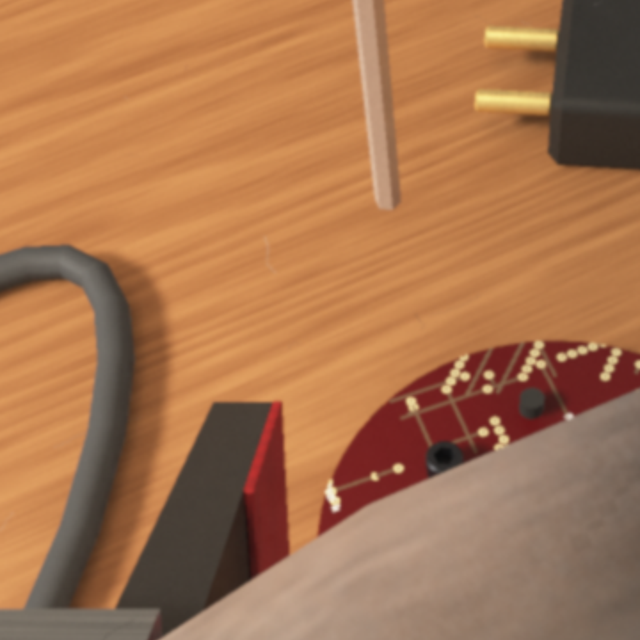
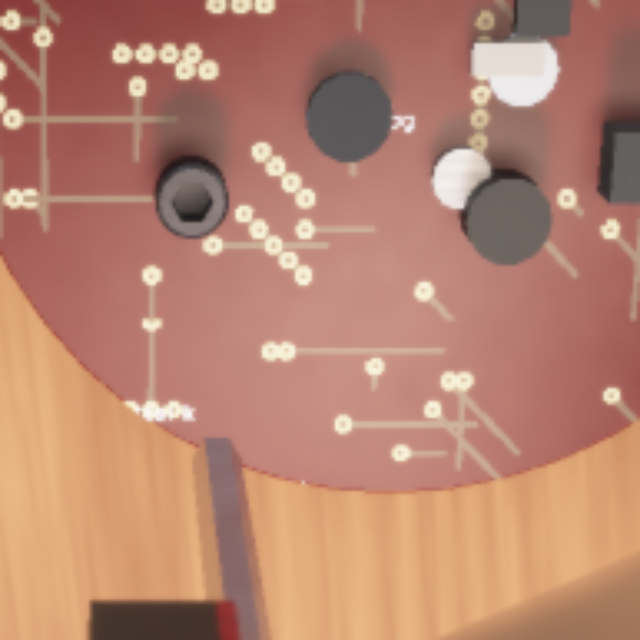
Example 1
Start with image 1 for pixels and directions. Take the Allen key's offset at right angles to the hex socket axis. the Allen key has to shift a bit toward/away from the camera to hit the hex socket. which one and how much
away, 1.5 mm
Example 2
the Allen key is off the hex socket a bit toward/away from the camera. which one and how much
toward, 1.5 mm
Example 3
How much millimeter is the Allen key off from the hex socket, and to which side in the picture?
5.3 mm to the left
